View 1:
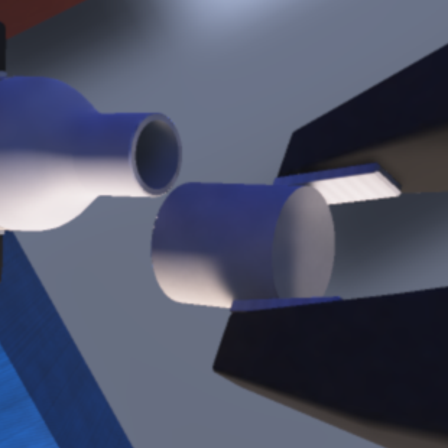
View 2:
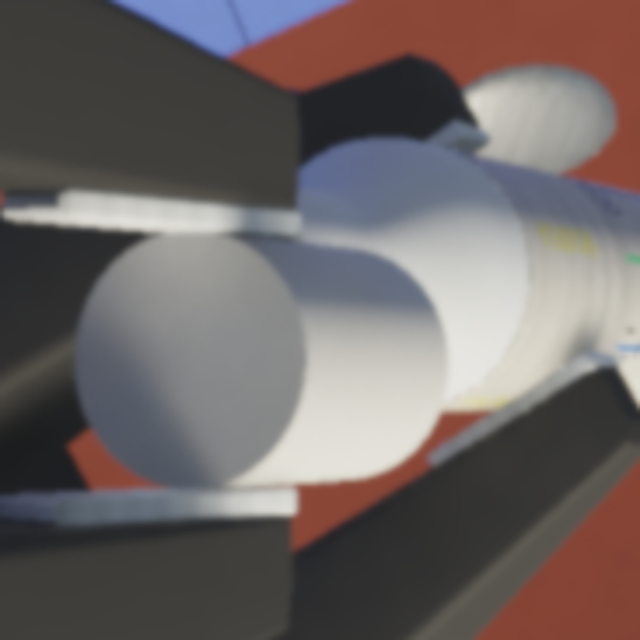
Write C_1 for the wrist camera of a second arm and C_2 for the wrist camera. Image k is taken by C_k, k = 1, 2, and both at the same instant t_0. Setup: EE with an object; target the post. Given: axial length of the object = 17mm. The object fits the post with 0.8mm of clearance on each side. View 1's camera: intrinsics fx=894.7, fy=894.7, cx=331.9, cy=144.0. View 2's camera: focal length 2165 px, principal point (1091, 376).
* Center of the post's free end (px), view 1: (157, 154)
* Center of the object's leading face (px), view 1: (187, 241)
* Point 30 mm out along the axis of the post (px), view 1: (378, 157)
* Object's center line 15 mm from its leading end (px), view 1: (289, 249)
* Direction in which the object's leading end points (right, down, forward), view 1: [-0.89, -0.01, 0.46]
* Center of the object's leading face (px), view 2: (346, 363)
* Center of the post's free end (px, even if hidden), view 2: (236, 256)
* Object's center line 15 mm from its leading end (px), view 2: (211, 360)
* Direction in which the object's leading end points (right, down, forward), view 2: [0.20, 0.00, 0.98]
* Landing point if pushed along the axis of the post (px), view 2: (360, 363)
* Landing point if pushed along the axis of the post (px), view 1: (176, 241)

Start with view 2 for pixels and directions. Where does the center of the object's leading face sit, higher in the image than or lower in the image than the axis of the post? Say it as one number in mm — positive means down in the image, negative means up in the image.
+7

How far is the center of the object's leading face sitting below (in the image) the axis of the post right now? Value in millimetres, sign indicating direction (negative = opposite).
+7

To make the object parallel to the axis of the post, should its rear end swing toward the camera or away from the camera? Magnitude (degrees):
0°

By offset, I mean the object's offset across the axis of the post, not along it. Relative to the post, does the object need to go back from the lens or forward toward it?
Back from the lens, 10 mm.

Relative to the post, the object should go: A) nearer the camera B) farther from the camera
B

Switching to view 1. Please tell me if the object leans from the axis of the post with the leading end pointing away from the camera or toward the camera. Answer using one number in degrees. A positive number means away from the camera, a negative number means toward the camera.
+1

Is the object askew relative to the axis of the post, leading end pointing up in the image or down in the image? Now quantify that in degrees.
0°
